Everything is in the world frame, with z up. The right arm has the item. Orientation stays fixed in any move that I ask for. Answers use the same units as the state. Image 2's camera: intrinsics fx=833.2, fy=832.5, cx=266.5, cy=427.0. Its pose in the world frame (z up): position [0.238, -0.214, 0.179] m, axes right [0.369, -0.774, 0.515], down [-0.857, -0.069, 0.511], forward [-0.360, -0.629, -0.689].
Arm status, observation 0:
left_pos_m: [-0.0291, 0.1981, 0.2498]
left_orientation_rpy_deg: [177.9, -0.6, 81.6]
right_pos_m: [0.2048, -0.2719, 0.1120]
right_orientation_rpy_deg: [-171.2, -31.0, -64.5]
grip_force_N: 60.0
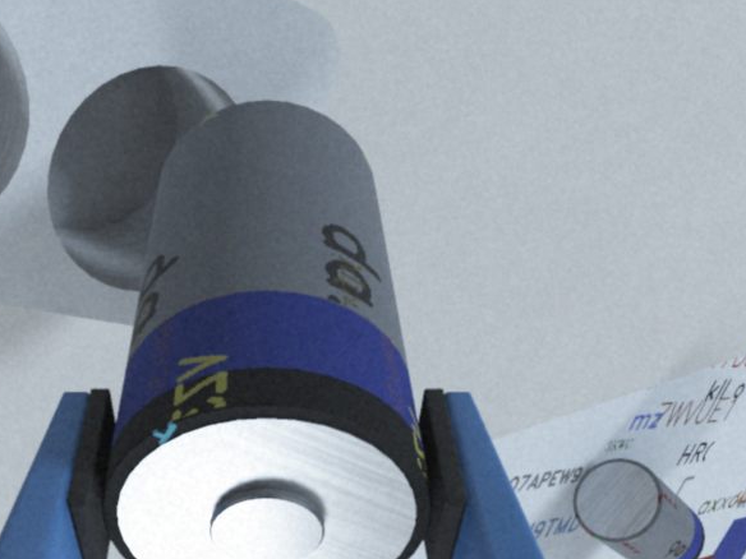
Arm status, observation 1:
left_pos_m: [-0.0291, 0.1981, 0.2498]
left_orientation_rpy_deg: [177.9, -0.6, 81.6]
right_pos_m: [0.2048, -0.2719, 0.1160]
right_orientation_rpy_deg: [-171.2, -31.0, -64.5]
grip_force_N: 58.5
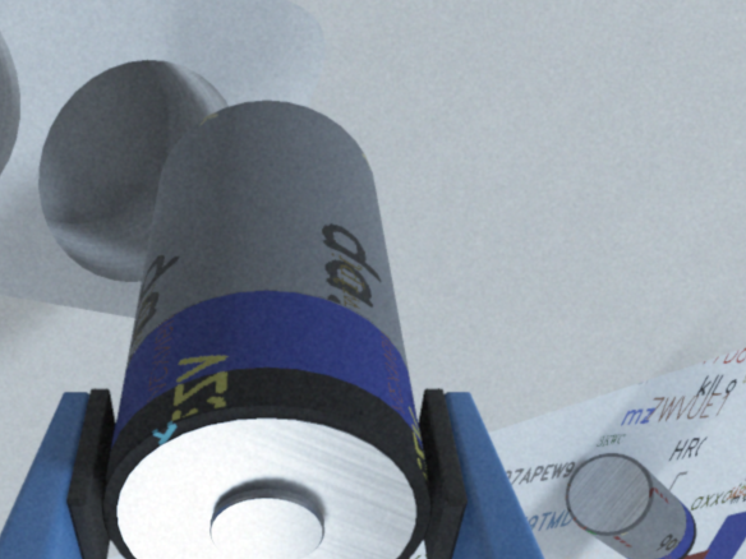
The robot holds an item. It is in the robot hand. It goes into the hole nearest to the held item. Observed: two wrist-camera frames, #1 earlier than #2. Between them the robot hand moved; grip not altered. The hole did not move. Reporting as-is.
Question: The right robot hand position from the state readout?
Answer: [0.2048, -0.2719, 0.1160]
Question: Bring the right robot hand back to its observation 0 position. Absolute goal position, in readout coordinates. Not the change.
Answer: [0.2048, -0.2719, 0.1120]
